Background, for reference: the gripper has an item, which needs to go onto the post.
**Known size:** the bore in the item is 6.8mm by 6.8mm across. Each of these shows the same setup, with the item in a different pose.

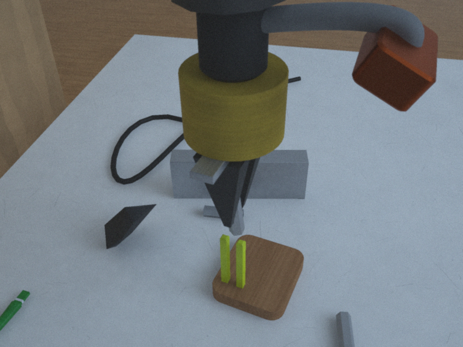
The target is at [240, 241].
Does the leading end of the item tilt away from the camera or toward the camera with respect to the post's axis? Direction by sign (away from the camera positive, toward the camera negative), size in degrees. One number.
+11.0
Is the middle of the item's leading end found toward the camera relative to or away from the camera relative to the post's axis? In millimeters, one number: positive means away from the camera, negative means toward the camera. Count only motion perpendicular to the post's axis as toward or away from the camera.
+1.4
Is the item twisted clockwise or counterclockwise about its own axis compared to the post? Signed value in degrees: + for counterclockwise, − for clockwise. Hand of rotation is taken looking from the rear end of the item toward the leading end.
+0.5
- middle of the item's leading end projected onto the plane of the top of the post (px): [237, 240]

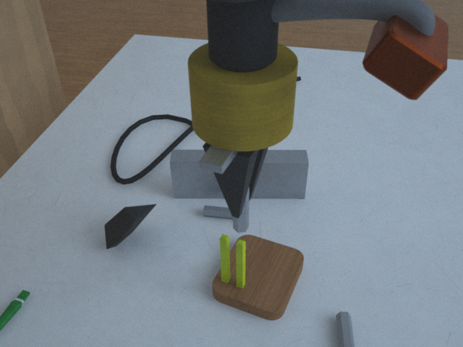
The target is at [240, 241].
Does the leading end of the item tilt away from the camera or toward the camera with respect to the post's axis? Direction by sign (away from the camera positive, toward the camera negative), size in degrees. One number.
0.0
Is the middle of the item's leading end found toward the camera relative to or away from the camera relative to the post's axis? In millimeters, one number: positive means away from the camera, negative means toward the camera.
0.0
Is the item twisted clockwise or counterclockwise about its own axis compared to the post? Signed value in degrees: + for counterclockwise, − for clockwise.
0.0
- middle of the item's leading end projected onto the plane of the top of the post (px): [240, 241]

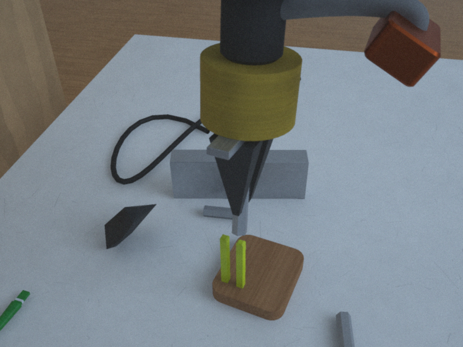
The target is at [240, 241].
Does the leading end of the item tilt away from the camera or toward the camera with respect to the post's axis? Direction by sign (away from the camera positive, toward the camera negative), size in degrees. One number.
-19.0
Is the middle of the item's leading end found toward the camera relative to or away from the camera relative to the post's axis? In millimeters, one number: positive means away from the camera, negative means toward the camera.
+0.5
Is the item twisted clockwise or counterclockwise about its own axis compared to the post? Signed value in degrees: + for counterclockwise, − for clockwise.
+7.1
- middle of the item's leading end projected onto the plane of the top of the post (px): [239, 241]

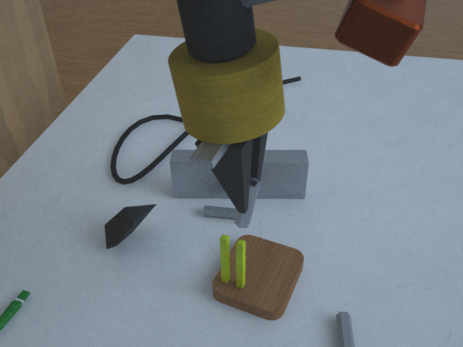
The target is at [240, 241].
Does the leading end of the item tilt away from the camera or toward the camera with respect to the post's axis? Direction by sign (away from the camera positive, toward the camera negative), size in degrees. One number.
+0.6
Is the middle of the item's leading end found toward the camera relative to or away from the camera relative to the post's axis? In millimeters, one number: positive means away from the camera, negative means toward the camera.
-3.3
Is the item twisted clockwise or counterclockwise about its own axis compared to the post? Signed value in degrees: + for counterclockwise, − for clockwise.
0.0
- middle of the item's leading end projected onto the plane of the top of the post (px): [241, 244]

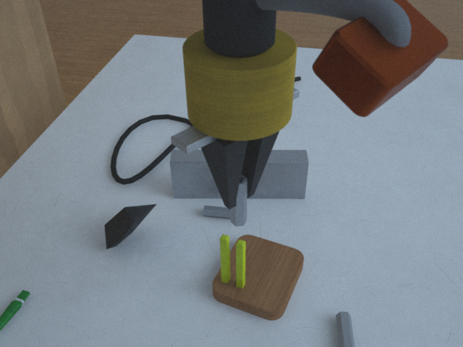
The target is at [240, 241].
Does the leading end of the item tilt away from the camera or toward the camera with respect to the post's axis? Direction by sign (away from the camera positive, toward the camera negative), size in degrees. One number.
0.0
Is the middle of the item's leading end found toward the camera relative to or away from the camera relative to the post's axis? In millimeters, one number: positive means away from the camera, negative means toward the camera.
-4.3
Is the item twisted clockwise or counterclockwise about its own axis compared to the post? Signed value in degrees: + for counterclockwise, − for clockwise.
+1.6
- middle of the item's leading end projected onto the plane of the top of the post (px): [238, 245]

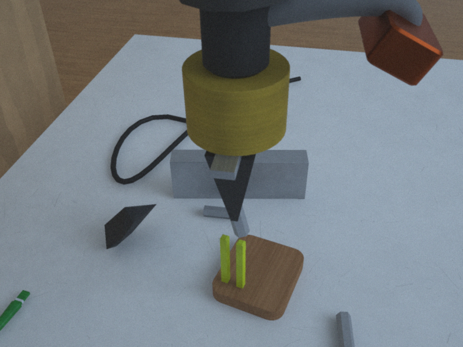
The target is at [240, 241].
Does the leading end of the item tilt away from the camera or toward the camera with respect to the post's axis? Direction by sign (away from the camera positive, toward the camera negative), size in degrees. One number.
-6.0
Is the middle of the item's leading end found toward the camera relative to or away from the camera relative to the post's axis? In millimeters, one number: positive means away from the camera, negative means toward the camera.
-1.0
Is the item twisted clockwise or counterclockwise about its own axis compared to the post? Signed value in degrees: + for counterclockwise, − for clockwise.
-1.0
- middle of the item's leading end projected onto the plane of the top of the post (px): [242, 242]

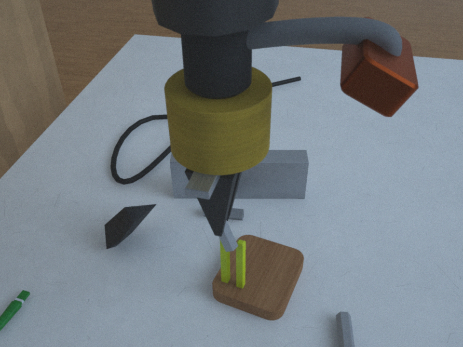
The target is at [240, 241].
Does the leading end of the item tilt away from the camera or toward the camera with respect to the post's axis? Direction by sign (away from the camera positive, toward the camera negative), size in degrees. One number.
-7.7
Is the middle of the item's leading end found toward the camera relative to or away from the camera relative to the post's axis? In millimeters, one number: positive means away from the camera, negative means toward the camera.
-7.7
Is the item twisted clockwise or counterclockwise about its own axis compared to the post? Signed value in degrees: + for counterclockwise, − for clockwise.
-18.0
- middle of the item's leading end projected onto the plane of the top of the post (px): [231, 248]

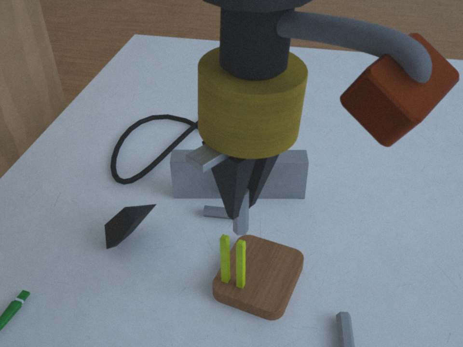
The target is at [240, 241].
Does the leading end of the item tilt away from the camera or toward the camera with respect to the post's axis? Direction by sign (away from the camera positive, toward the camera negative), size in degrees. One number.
0.0
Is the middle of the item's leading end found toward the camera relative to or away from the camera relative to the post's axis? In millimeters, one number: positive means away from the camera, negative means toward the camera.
-0.1
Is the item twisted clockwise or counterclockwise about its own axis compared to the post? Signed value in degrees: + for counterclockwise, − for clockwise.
0.0
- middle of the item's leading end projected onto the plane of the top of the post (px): [240, 241]
